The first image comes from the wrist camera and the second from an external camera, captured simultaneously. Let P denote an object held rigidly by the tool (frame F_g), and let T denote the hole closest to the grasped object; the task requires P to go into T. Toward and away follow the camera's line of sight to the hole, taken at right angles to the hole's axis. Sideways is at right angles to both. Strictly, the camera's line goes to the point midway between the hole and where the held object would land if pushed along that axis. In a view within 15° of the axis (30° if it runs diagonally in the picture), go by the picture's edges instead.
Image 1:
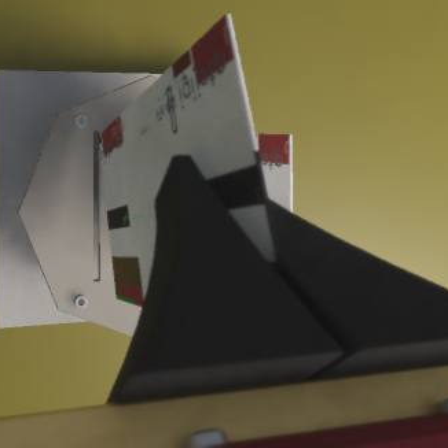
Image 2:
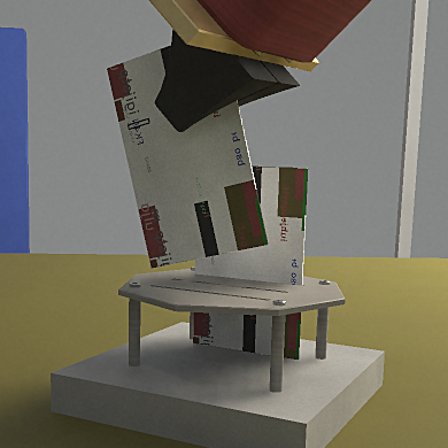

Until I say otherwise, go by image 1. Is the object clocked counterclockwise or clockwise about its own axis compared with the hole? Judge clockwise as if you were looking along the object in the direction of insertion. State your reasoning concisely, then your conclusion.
Across its tip, its midline runs from x=99, y=139 to x=116, y=293
Matched to the hole, that would run from x=102, y=139 to x=114, y=294
So it's rolled about 2° counterclockwise
So: counterclockwise

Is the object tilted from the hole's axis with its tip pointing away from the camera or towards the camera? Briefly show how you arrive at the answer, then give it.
Tip at x=107, y=213
50 mm back along its center line: x=167, y=195
If it were straight, that would be at x=174, y=253
The difference has a component of 30.7 px towards the camera
At about 4.1 px/mm, that's 30.7 / 4.1 = 7.5 mm
Its rear end leans asin(7.5 / 50) = 9° that way, so its tip points away from the camera
So: away

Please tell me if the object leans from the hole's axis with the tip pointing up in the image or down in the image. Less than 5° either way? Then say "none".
down
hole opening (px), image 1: x=96, y=205
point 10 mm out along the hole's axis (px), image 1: x=104, y=210
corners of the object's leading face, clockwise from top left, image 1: x=98, y=139, x=101, y=139, x=118, y=293, x=115, y=294
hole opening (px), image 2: x=207, y=292
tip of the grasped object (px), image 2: x=207, y=256
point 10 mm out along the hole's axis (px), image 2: x=207, y=268
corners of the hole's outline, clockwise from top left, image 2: x=148, y=285, x=151, y=285, x=270, y=299, x=268, y=300
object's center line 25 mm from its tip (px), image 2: x=194, y=197
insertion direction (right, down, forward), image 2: [-0.03, 0.99, 0.16]
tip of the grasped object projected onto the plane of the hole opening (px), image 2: x=206, y=292
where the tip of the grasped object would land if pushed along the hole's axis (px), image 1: x=95, y=205
